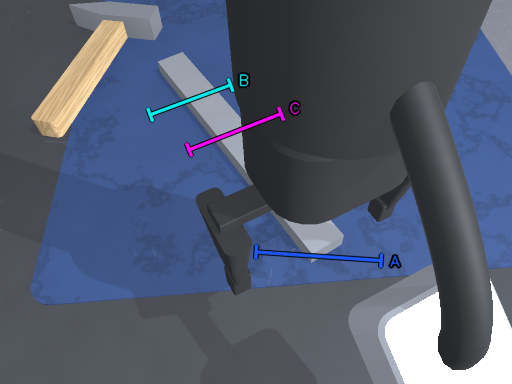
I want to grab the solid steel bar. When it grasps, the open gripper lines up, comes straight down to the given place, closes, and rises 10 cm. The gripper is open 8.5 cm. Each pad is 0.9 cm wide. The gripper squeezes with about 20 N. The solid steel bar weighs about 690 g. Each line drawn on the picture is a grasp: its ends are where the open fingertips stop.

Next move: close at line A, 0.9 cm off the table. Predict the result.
It slips out as the fingers close.
